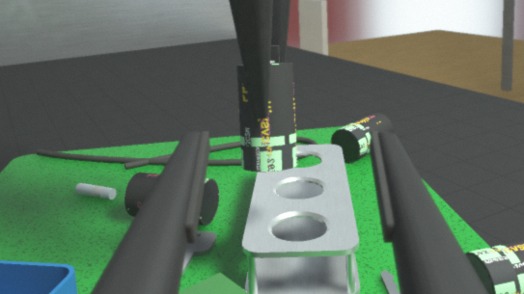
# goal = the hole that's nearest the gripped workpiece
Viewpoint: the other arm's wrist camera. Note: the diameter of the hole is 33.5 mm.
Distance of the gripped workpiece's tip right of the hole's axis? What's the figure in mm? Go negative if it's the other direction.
-16
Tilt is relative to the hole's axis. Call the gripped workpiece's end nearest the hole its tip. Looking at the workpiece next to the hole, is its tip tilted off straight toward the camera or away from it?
Its tip is tilted off toward the camera.
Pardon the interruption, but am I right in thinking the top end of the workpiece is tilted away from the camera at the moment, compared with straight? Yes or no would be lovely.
Yes
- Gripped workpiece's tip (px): (269, 166)
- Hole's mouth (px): (299, 225)
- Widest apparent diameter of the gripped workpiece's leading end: 56 px
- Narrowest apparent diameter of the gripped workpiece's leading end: 11 px
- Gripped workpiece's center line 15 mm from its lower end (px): (268, 141)
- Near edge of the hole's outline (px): (300, 239)
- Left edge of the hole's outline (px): (271, 227)
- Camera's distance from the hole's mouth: 34.6 cm
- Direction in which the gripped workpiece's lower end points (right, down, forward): [0.05, 1.00, 0.00]
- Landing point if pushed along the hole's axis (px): (272, 223)
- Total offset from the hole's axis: 16 mm
